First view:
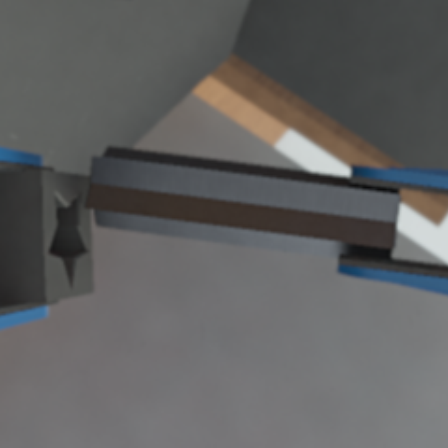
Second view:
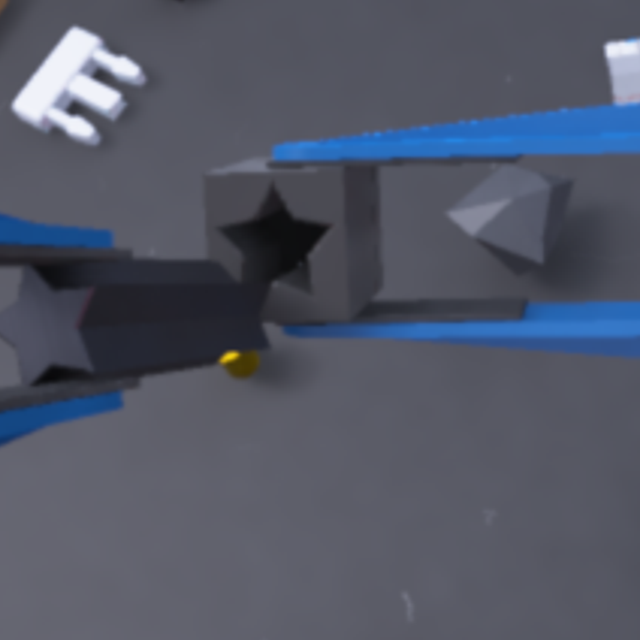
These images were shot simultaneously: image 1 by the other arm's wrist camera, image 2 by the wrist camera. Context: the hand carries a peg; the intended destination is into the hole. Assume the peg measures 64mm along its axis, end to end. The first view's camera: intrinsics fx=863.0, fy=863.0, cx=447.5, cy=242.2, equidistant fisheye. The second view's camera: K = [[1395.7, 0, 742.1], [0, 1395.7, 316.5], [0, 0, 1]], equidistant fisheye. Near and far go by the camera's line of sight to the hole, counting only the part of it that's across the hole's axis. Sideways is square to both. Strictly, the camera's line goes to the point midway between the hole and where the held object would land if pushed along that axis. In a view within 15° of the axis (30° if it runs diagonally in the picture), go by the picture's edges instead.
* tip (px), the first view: [96, 184]
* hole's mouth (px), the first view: [69, 235]
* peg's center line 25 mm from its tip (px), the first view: [209, 199]
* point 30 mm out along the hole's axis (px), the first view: [207, 230]
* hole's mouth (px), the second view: [275, 247]
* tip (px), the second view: [232, 313]
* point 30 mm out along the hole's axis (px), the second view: [226, 275]
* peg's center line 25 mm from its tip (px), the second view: [170, 317]
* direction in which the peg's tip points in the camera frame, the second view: [0.02, -0.03, 1.00]
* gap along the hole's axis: 3.5 mm
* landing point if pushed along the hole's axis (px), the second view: [237, 309]
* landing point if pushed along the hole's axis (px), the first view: [82, 185]
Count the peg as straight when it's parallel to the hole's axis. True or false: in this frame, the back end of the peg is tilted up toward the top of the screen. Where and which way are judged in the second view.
True
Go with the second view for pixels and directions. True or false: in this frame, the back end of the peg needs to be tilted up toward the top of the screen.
False
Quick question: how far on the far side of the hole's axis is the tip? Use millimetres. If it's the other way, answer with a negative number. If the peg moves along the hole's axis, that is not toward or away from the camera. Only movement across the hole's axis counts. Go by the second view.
11.5
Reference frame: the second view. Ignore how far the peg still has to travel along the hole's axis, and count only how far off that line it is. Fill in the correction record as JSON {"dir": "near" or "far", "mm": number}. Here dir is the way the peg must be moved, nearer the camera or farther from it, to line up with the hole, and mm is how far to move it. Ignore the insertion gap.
{"dir": "near", "mm": 11.5}
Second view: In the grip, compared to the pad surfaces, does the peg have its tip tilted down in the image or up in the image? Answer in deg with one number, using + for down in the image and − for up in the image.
0
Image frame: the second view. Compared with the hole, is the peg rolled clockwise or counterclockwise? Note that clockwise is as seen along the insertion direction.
counterclockwise
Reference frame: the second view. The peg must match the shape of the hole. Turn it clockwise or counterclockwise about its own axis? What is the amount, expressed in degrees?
15° clockwise
